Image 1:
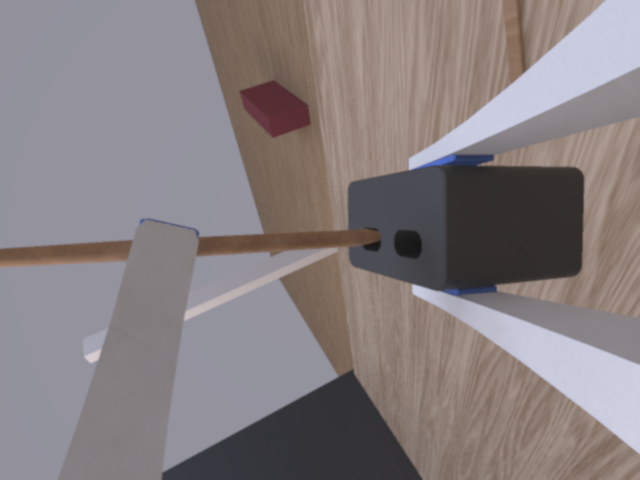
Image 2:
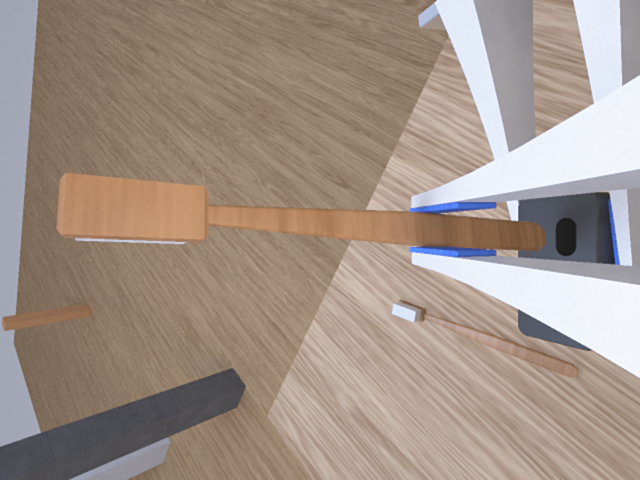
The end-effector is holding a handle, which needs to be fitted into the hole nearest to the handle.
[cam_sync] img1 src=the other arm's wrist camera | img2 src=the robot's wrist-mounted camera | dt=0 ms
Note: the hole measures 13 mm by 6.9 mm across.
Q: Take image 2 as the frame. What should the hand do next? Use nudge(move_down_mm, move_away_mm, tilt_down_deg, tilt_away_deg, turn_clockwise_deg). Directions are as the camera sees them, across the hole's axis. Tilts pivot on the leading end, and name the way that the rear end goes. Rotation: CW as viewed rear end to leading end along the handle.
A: nudge(0.2, -2.1, 3, 0, 10)
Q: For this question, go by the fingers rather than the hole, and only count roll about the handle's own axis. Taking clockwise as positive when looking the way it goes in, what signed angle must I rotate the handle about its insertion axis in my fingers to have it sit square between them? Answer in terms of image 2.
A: 10°
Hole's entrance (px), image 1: [407, 243]
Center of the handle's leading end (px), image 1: [374, 237]
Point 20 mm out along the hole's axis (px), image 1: [331, 248]
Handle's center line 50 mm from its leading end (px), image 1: [149, 249]
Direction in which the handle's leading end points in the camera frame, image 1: [0.92, -0.05, 0.38]
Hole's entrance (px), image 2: [565, 237]
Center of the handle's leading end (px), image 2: [542, 237]
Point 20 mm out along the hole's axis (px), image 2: [526, 238]
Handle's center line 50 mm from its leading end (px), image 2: [425, 229]
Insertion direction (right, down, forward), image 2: [0.89, -0.02, 0.45]
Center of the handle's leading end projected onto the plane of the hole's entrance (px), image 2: [559, 236]
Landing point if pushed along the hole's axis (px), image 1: [407, 235]
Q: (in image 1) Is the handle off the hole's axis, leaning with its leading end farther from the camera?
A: Yes
